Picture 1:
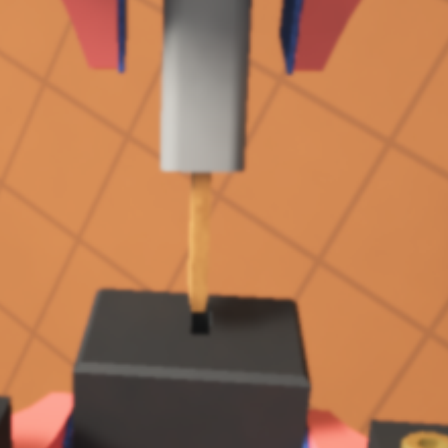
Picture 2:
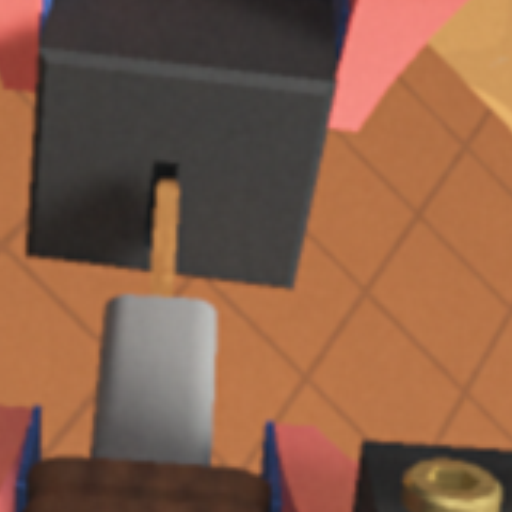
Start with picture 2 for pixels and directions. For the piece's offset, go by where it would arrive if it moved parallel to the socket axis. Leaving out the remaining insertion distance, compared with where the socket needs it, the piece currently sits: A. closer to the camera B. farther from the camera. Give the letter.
A
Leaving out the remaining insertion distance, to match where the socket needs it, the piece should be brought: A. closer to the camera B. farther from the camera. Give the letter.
B
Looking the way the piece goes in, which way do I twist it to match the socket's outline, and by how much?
Clockwise, 3°
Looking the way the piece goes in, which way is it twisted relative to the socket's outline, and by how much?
Counterclockwise, 3°
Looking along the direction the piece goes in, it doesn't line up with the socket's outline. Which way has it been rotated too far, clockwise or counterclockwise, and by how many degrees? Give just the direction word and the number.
counterclockwise 3
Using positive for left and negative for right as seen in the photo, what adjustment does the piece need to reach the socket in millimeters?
+1 mm
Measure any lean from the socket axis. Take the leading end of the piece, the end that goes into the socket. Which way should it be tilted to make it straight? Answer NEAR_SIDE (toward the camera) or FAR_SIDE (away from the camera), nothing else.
FAR_SIDE
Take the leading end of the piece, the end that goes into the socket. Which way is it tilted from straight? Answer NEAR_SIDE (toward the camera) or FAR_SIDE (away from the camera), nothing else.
NEAR_SIDE
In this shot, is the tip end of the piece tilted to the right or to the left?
It's tilted to the left.
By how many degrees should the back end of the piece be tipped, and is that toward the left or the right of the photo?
2°, toward the left.
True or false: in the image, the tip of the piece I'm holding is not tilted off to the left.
False
